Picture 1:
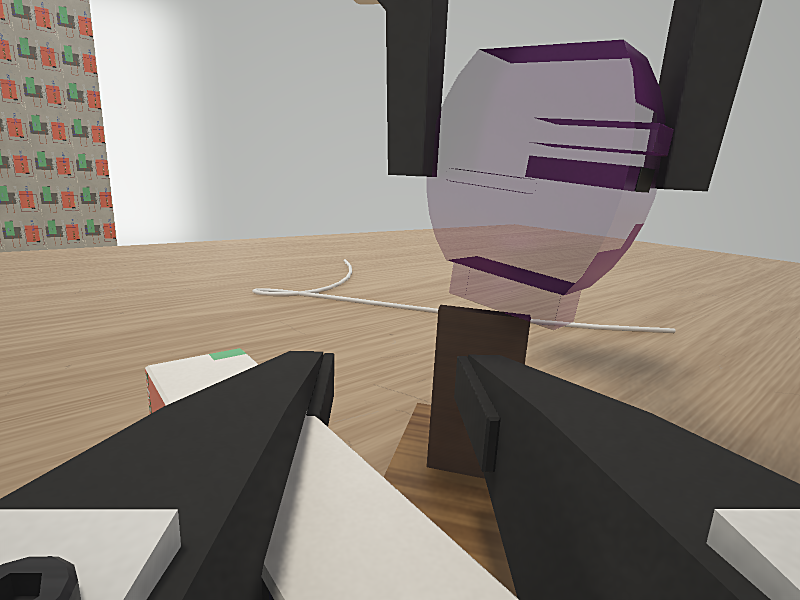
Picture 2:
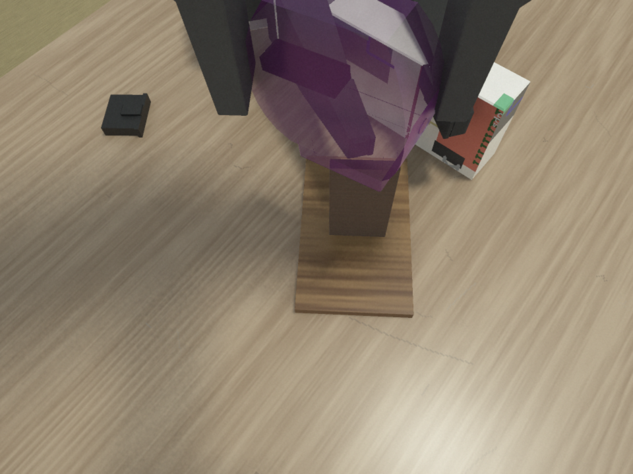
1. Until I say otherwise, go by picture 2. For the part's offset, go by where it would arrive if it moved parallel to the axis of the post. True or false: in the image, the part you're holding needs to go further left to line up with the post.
False
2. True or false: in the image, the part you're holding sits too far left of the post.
True
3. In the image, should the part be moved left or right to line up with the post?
Right
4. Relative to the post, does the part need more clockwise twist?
No.
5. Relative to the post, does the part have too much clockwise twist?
Yes.
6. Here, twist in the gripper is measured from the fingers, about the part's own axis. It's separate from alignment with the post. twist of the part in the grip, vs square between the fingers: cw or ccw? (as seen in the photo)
cw
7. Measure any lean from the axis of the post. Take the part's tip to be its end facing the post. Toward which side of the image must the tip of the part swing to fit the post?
Left
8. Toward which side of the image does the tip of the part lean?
Right
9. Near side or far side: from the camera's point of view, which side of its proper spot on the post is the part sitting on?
Near side
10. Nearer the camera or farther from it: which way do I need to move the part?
Farther from it.
